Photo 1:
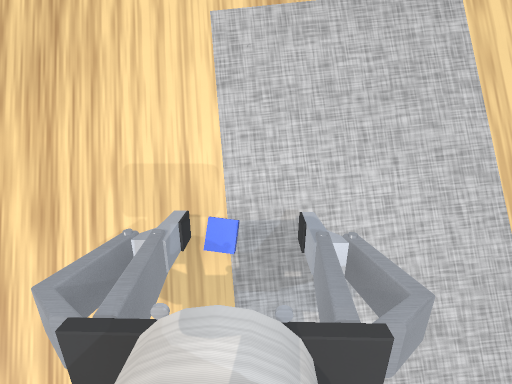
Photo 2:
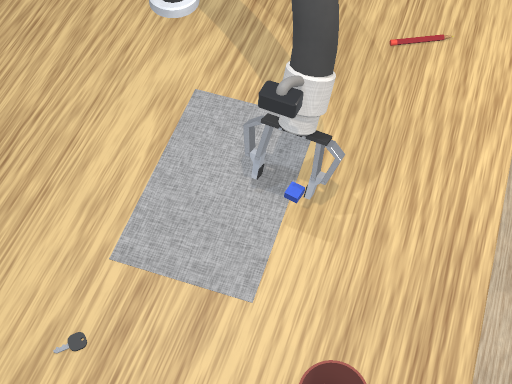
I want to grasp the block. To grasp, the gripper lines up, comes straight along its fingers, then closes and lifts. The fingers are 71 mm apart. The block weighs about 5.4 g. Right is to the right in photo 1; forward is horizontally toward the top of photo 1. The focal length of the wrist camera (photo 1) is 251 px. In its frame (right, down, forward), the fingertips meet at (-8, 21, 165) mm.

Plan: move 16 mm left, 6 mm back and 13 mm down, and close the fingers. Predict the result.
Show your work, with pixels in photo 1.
Open fingertips: (171, 232) and (272, 233)
Their height above the table: 10 mm
Way in: clear.
The fingers overlap it by 7 mm from their tips.
Width at the pads: 22 mm
Once gripped, the pads press on it head-on.
Weight: about 5.4 g
Center of mass: (222, 234)
The pads can hold that.
Answer: It's held firmly, and lifts cleanly.

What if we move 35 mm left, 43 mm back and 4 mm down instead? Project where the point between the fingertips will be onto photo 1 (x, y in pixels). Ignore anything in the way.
(190, 291)

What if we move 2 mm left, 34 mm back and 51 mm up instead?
(231, 305)
